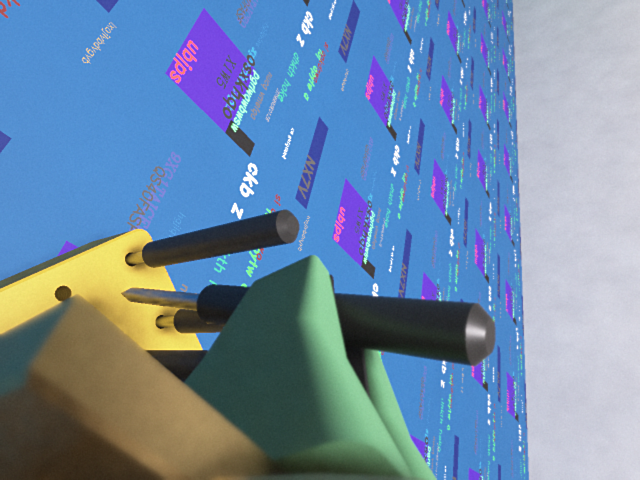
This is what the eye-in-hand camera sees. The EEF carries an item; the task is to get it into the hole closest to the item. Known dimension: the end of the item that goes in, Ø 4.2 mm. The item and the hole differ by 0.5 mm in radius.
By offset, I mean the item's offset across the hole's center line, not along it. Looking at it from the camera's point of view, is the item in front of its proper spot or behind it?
behind

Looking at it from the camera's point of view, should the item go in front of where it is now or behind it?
front

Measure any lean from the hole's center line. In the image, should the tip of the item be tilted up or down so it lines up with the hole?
down

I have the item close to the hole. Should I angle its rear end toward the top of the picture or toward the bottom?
Top

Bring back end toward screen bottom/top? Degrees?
Toward screen top, 7°

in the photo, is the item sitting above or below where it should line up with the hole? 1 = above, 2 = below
2

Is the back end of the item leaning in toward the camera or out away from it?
toward
